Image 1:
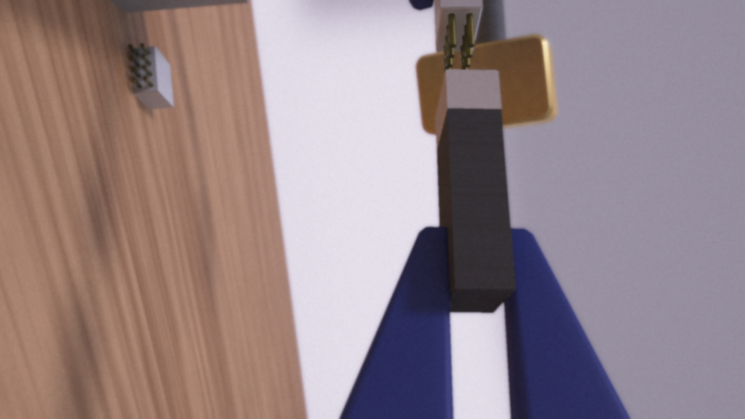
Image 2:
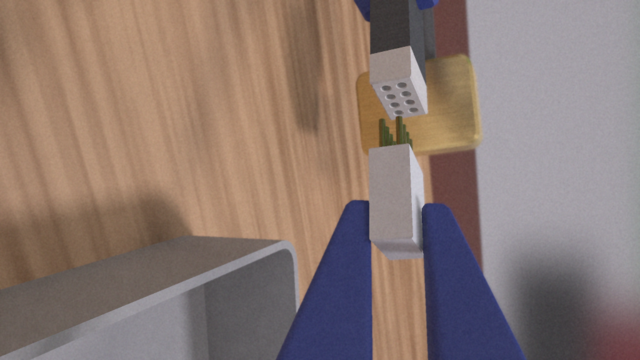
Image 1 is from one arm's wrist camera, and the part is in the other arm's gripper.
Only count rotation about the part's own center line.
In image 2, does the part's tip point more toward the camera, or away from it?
Away
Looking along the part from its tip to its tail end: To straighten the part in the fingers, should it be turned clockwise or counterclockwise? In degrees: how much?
23° counterclockwise
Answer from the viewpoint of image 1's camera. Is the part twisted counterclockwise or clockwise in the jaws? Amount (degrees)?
23° clockwise
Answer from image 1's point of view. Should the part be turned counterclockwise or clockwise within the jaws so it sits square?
Counterclockwise
